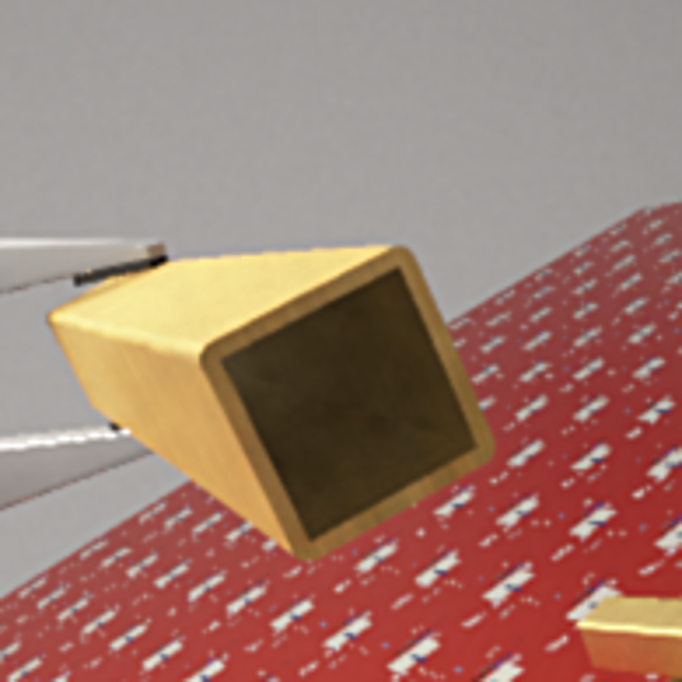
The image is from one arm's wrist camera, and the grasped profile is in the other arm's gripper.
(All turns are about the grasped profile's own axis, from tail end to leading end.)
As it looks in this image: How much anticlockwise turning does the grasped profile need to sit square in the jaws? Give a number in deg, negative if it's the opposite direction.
-14
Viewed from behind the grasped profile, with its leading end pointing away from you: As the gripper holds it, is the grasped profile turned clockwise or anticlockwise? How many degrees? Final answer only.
clockwise, 14°
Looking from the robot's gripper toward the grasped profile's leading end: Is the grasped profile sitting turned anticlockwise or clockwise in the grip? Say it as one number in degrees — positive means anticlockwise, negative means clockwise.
-14
